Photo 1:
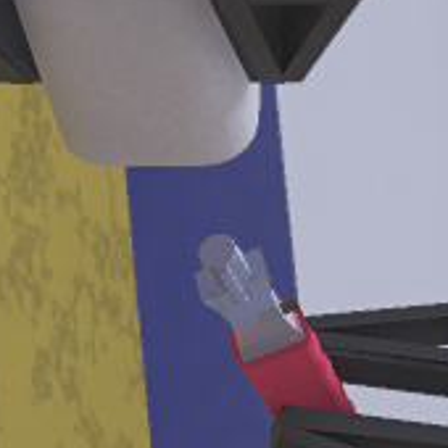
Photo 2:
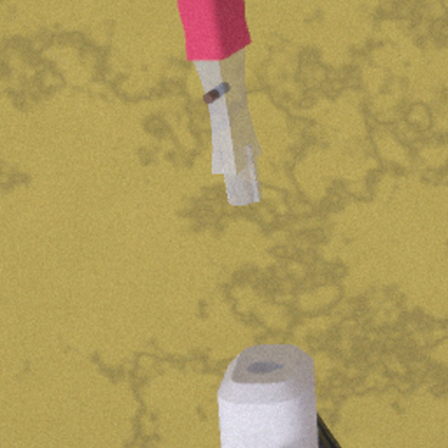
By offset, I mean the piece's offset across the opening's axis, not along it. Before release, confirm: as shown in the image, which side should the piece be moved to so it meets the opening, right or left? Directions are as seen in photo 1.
Left

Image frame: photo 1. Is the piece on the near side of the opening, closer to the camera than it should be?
No

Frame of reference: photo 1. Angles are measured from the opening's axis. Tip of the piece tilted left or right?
Left

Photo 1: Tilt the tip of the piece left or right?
Right
